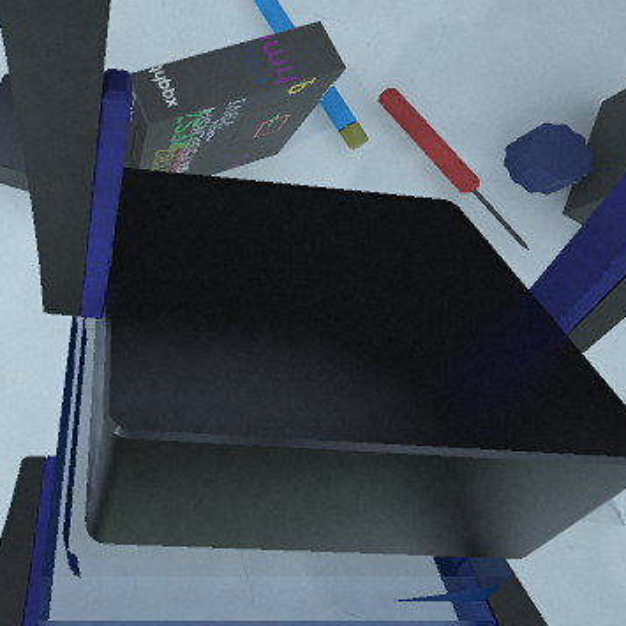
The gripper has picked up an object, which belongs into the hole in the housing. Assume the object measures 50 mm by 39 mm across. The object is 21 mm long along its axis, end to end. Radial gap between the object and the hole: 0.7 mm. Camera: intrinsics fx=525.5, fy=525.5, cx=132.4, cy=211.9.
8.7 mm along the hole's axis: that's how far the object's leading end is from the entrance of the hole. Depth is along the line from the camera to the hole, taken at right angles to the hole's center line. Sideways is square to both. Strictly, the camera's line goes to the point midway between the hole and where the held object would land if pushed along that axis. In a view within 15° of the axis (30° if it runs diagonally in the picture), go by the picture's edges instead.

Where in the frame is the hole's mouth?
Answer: (245, 405)
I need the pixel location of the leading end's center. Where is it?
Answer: (276, 392)
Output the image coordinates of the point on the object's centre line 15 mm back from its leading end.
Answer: (312, 318)
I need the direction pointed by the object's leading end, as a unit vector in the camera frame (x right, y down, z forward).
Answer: [-0.13, 0.79, 0.60]
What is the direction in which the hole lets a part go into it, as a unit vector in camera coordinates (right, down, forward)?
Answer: [0.00, 0.79, 0.61]
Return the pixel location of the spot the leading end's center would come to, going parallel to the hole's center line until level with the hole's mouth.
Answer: (266, 426)
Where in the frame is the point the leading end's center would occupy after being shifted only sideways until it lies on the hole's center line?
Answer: (253, 371)
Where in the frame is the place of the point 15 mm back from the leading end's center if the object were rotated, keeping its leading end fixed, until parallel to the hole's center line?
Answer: (297, 318)
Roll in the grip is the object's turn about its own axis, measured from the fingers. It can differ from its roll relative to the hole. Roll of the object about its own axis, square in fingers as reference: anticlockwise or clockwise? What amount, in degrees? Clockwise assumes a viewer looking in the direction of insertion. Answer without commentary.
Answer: 0°
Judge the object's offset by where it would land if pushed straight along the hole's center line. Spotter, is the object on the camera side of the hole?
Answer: Yes
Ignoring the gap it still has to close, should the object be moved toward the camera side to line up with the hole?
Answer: No
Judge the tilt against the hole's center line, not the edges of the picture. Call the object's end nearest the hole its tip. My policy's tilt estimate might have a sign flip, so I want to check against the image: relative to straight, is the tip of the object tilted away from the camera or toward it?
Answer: The tip is tilted toward the camera.
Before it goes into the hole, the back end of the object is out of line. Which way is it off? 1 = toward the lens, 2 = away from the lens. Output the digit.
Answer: 2
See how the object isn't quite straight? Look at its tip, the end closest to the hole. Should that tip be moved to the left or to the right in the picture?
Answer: Right
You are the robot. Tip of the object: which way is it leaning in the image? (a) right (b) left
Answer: b
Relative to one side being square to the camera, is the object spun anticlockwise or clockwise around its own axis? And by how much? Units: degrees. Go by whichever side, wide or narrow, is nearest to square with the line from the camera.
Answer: 34° anticlockwise
